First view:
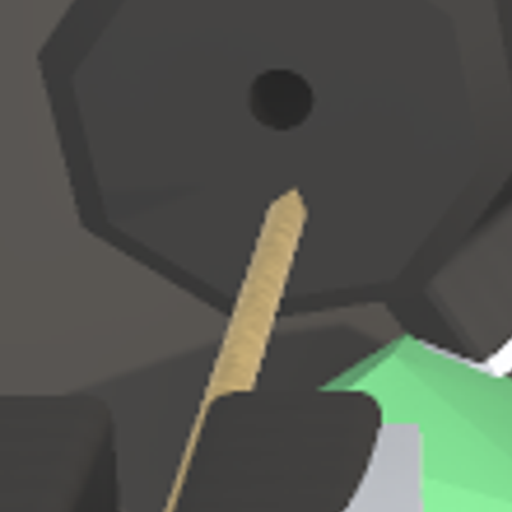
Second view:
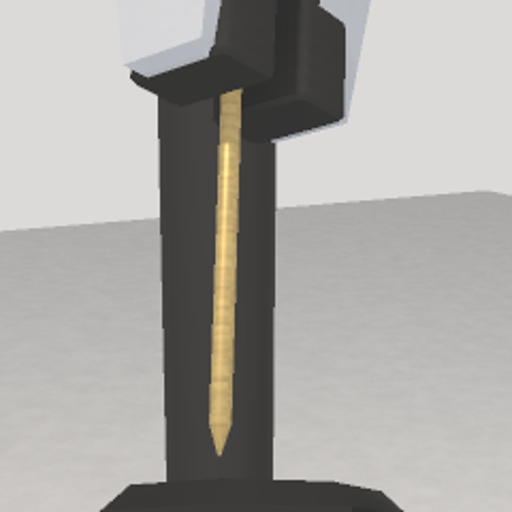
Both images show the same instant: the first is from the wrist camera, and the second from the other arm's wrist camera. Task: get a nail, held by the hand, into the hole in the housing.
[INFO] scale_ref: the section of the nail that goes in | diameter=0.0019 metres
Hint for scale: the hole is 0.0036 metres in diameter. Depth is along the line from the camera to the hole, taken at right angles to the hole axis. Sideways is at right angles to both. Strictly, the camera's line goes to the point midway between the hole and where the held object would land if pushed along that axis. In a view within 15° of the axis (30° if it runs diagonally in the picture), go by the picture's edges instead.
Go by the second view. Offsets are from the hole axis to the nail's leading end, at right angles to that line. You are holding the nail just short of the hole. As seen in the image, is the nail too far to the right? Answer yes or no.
No
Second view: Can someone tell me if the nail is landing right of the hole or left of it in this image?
It's landing left of it.
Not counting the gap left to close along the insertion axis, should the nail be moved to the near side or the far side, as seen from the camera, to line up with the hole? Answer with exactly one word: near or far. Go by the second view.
near
